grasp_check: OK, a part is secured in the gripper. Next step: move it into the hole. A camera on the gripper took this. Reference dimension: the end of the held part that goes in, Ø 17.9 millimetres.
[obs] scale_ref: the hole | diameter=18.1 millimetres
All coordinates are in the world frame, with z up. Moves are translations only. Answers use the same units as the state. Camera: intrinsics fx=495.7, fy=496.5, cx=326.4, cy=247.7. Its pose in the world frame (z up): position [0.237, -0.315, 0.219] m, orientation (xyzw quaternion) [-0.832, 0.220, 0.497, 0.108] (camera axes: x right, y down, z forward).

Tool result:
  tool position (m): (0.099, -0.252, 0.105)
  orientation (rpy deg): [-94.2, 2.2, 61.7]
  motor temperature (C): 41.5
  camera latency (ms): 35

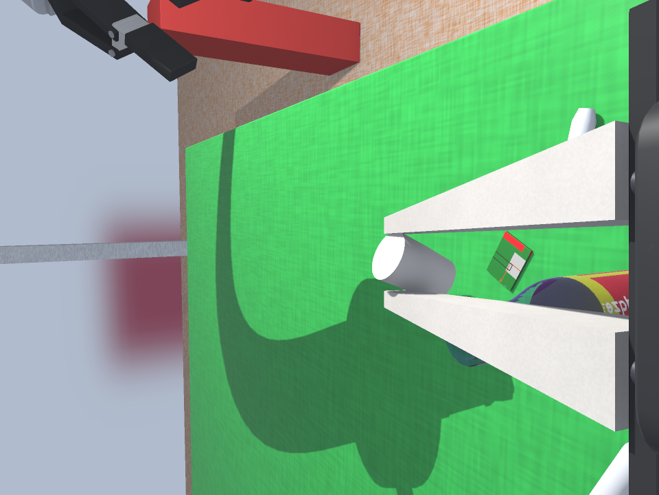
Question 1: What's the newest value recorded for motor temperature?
41.5 C

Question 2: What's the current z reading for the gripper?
0.105

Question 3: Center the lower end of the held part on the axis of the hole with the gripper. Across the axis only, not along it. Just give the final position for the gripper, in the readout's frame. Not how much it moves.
(0.087, -0.272, 0.105)
